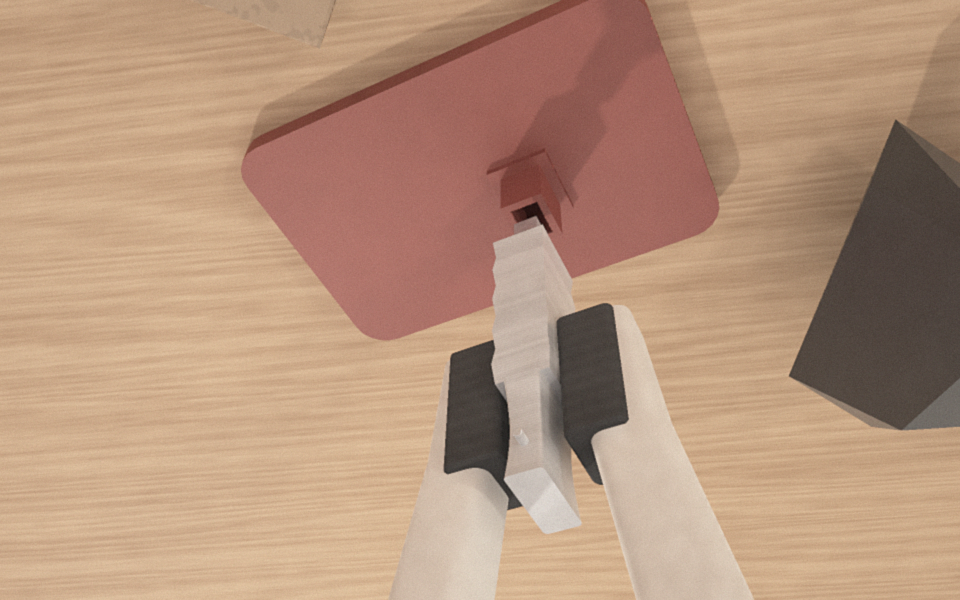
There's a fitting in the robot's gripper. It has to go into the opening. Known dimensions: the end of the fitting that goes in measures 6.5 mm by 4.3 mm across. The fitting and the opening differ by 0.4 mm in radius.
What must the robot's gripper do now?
It's lined up and straight, so slide it straight in.
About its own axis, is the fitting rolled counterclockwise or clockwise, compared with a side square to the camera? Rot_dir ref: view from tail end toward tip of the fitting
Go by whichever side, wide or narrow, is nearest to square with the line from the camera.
Counterclockwise
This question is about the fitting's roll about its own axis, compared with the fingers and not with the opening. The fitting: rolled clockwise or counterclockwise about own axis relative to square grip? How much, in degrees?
0.0 degrees
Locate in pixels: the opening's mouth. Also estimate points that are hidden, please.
(531, 221)
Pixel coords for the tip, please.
(532, 232)
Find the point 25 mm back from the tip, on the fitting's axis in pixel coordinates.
(536, 327)
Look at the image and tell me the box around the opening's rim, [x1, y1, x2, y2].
[511, 202, 552, 240]
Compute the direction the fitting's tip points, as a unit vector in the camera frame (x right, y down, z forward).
[0.02, -0.66, 0.75]
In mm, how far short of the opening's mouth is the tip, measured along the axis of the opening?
3 mm
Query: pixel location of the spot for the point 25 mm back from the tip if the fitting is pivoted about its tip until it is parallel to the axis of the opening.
(536, 327)
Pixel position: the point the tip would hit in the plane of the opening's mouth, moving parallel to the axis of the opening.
(531, 221)
